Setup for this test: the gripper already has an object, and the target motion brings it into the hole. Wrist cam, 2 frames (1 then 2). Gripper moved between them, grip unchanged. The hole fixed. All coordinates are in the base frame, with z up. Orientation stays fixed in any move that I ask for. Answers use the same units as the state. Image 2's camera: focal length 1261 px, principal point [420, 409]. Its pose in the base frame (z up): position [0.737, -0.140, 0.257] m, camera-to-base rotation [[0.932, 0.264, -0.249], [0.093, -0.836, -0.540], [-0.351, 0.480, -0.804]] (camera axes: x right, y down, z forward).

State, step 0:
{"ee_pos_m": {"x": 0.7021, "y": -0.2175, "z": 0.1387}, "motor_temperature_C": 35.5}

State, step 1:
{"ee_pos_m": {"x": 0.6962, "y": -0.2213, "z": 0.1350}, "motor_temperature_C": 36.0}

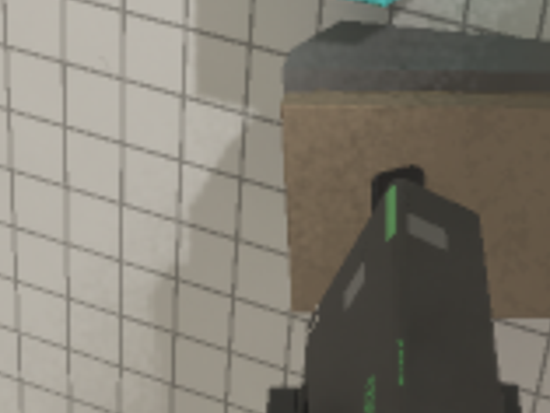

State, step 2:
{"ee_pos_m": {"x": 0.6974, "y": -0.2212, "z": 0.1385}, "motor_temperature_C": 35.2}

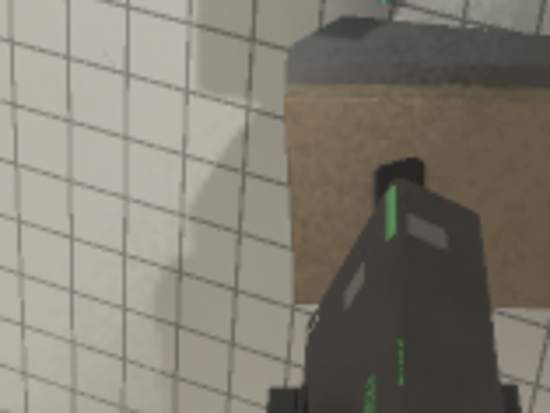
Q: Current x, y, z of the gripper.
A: {"x": 0.6974, "y": -0.2212, "z": 0.1385}
